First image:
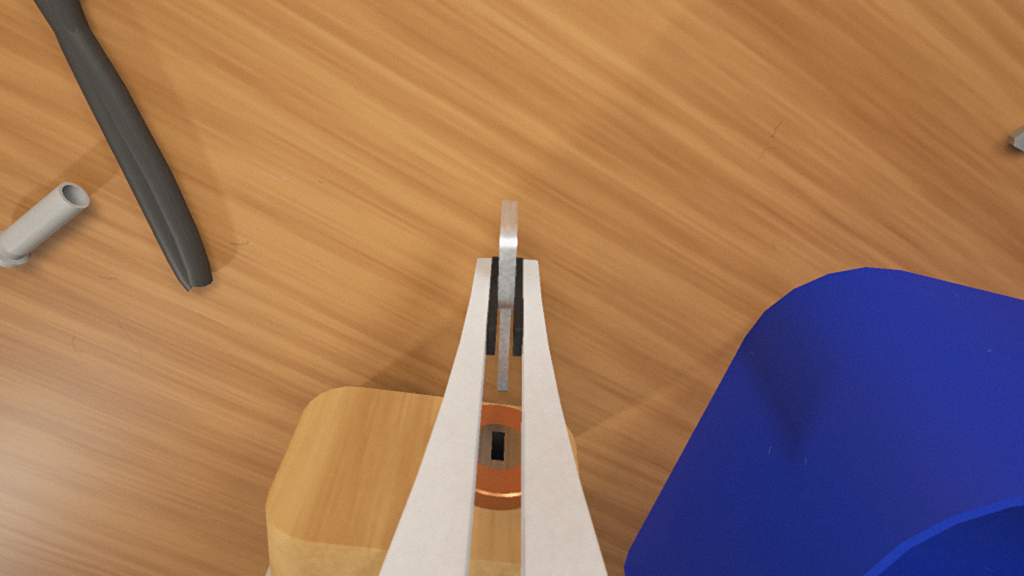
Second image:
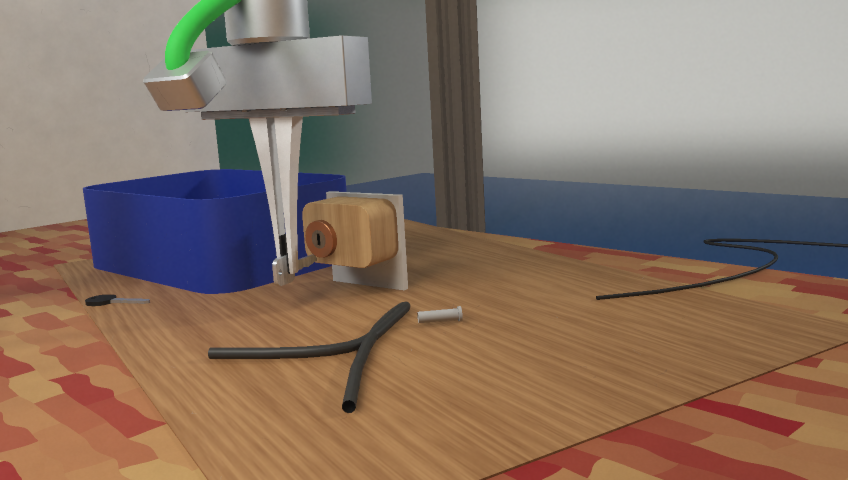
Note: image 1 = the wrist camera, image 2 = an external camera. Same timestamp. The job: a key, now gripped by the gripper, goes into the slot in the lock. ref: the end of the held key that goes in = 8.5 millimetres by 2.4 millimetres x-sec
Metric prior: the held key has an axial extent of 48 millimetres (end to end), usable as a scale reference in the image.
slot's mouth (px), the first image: (497, 445)
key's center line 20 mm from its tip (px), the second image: (299, 264)
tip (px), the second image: (315, 259)
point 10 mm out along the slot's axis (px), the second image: (309, 241)
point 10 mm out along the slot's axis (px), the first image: (504, 414)
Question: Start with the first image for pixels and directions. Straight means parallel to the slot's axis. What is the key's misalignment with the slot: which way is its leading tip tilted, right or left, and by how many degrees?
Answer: Right, 6 degrees
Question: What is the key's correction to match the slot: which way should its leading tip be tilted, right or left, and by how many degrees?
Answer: Left, 6 degrees
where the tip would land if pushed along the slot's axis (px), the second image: (320, 257)
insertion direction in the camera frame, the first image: [-0.15, 0.84, 0.52]
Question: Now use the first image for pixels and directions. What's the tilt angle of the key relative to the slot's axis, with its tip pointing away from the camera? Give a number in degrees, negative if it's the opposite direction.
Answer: 1
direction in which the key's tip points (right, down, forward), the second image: [0.48, -0.19, 0.85]
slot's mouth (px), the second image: (318, 239)
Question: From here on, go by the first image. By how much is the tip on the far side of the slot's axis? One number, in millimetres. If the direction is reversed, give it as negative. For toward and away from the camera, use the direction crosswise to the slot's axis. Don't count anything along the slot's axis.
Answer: 14.4
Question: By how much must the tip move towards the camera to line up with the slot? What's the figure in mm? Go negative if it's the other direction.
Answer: 14.4
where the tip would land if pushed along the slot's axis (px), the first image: (499, 404)
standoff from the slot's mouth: 5.2 mm
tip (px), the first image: (502, 388)
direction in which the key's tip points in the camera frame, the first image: [-0.04, 0.85, 0.53]
